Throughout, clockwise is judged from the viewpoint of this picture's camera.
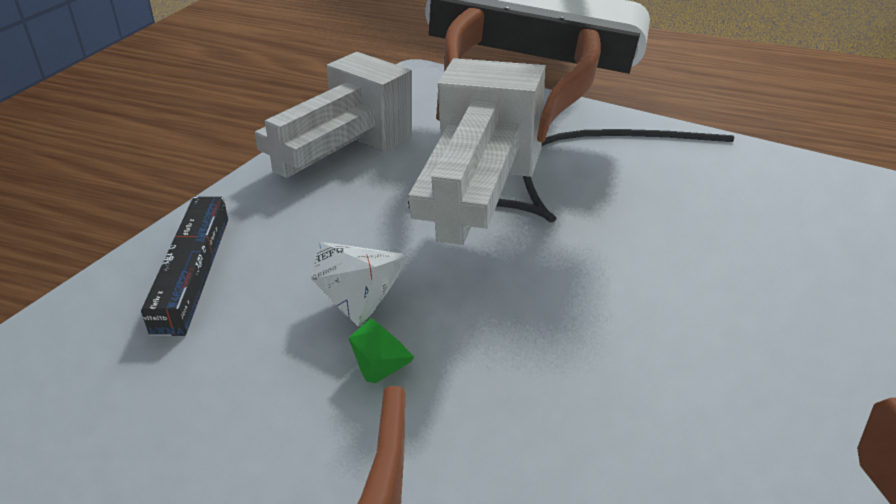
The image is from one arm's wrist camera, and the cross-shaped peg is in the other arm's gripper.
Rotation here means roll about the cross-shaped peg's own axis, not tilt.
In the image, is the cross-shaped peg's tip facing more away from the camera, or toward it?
toward
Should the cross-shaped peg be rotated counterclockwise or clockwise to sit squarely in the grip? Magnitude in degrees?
clockwise, 7 deg
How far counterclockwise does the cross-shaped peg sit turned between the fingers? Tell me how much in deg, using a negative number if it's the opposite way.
7
